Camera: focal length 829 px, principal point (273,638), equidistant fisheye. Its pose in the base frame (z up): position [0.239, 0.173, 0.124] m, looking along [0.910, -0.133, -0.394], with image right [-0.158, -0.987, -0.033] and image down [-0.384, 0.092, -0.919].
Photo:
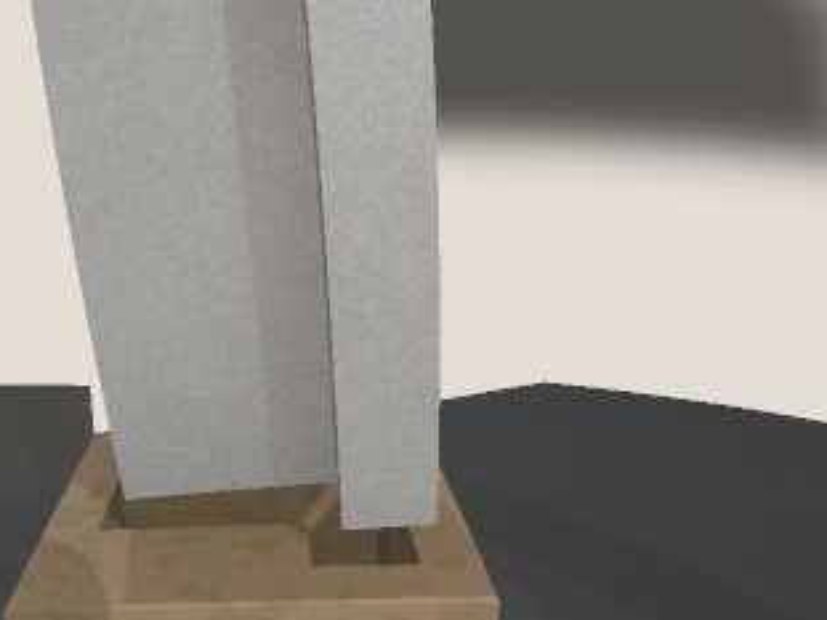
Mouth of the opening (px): (253,495)
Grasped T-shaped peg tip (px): (272,456)
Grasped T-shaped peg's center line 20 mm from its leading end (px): (254,284)
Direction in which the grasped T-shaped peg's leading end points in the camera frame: [0.09, 0.75, 0.65]
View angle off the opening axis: 65°
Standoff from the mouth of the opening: 5 mm
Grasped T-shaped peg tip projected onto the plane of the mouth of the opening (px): (273,494)
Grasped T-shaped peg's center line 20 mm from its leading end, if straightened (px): (267,279)
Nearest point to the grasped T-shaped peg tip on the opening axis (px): (251,457)
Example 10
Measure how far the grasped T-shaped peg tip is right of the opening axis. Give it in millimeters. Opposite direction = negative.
+2
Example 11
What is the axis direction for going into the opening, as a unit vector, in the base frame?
[0.19, -0.03, -0.98]
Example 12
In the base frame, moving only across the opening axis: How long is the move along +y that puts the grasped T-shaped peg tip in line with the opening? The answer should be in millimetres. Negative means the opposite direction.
+2
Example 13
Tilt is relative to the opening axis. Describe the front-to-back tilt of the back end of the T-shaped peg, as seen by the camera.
Leaning toward the camera
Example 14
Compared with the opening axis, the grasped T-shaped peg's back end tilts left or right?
Left
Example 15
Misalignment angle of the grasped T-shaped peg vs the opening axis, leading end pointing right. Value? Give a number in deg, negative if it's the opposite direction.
+4
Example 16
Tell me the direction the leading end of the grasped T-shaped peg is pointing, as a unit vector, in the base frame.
[0.29, -0.10, -0.95]
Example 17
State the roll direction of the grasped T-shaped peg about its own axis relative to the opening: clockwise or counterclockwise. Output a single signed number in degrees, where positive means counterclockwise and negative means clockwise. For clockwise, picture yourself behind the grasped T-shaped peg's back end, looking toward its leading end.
-1
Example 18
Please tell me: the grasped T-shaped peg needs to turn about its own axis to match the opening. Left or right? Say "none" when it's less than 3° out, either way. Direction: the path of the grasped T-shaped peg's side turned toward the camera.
none
